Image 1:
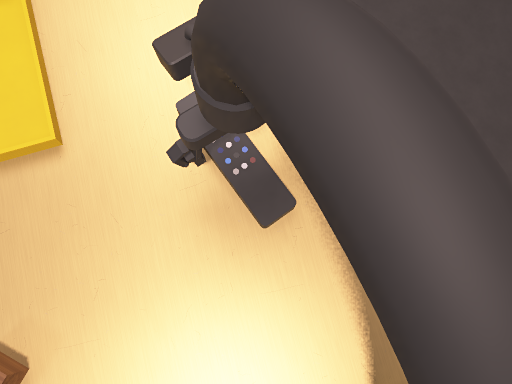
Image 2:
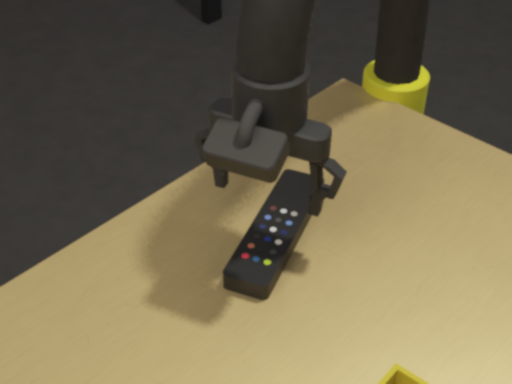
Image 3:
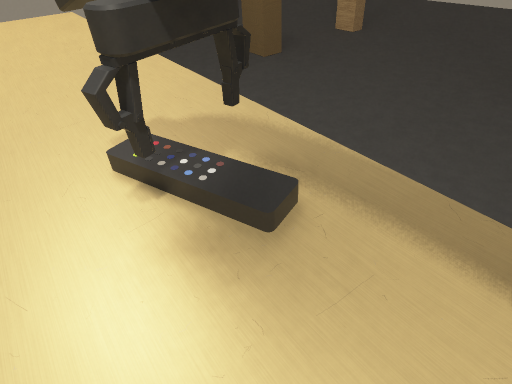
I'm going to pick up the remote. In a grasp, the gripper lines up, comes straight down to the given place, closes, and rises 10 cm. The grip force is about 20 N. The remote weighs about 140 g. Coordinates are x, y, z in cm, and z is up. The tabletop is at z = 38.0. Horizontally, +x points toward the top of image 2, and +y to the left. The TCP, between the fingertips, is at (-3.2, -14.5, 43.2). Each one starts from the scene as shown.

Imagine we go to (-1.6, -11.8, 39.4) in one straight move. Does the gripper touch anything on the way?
Yes.

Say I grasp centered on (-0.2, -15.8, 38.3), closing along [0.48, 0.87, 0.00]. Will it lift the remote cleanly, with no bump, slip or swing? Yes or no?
Yes

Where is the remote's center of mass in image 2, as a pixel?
(276, 229)
